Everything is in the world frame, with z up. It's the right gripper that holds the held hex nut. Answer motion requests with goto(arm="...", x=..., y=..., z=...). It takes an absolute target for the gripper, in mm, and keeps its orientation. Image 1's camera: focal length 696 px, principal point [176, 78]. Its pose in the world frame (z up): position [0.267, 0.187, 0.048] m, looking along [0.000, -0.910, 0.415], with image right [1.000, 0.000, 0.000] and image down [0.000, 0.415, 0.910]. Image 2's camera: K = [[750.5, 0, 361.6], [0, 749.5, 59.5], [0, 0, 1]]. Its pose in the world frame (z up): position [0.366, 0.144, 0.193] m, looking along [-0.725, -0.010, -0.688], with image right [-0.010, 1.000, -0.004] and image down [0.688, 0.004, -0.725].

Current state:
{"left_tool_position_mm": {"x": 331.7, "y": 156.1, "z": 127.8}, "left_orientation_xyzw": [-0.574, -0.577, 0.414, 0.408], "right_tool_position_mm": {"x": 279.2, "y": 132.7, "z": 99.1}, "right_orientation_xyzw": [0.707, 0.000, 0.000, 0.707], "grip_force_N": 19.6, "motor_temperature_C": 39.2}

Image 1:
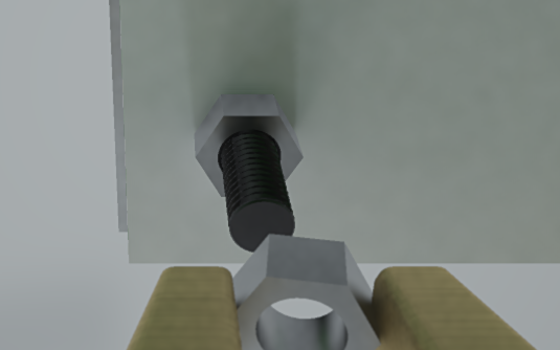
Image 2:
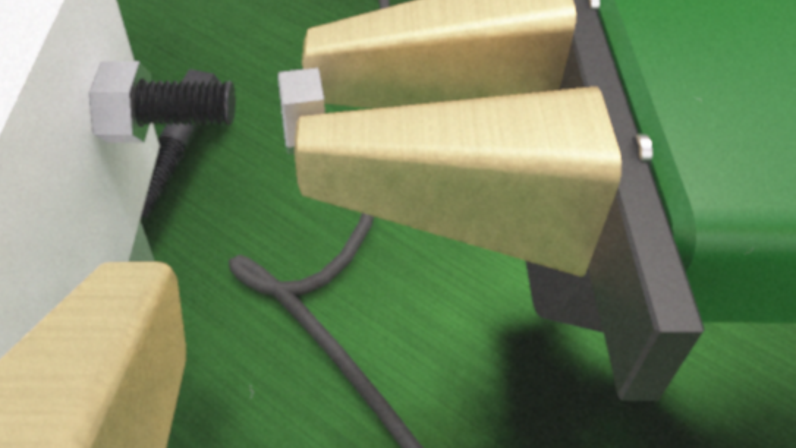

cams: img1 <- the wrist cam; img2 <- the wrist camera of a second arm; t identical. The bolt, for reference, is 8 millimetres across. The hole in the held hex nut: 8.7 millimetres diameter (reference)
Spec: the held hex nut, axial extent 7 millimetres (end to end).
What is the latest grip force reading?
19.6 N
